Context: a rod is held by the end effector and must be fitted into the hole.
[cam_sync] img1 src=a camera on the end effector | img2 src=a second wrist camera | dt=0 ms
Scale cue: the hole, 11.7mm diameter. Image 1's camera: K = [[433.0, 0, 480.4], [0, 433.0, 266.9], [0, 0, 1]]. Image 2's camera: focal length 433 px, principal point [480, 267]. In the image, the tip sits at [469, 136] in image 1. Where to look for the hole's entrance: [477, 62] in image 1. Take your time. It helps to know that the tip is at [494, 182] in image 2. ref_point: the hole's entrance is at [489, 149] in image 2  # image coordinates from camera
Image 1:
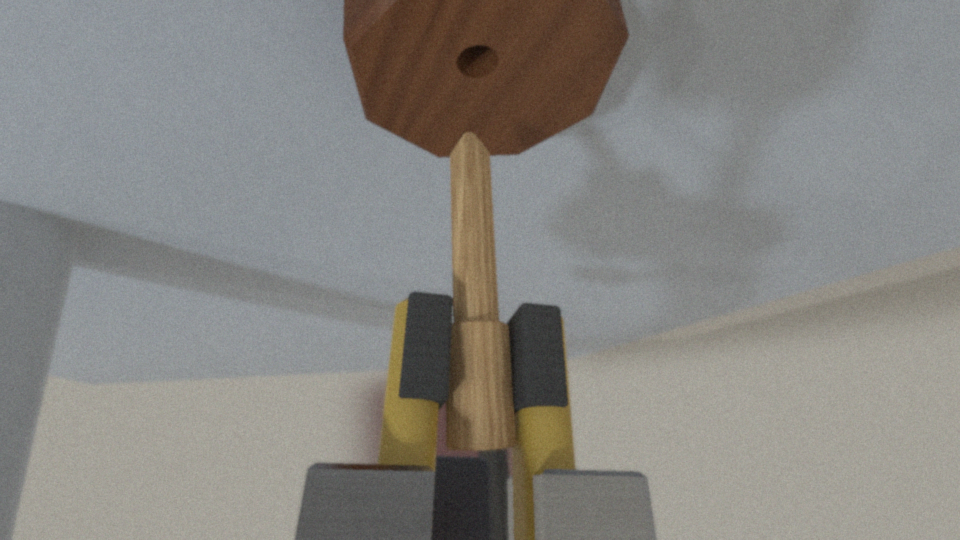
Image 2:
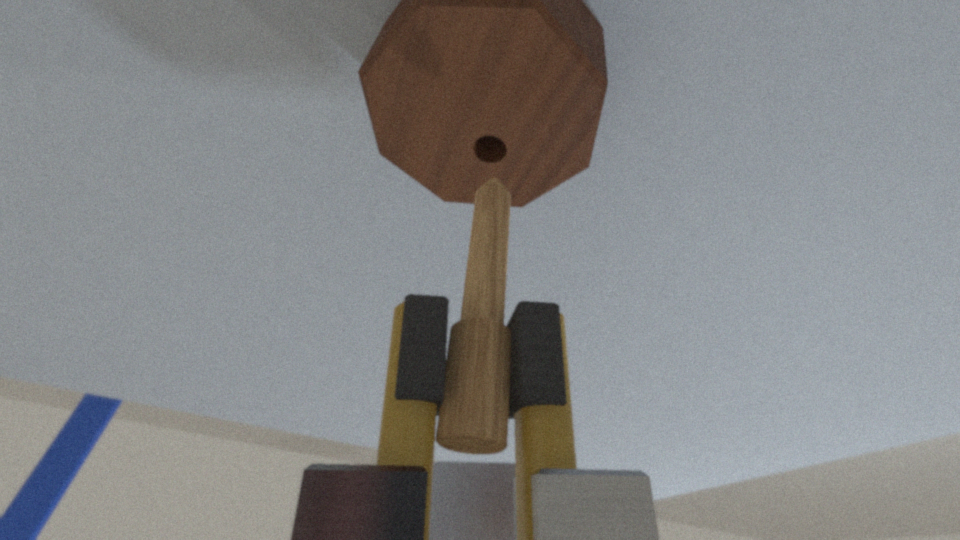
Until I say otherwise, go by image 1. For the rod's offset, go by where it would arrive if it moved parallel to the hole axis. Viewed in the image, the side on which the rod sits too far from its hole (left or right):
Left
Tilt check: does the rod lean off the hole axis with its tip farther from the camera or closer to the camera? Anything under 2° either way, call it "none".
none
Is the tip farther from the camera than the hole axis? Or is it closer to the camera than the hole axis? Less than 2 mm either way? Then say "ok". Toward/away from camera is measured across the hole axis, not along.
Farther
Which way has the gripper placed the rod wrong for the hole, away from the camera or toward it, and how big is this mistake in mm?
Away from the camera, 4 mm.
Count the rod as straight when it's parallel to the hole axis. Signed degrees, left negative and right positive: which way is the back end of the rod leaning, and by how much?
-3°
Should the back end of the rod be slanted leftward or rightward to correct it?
It should be slanted rightward.
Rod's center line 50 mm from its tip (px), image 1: [476, 320]
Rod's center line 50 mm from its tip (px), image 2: [481, 326]
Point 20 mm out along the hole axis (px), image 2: [482, 189]
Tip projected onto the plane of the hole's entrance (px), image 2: [501, 139]
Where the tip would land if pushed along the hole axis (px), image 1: [463, 74]
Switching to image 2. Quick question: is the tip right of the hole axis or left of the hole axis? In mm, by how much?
Right, 3 mm
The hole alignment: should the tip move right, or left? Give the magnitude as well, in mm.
Left, 3 mm
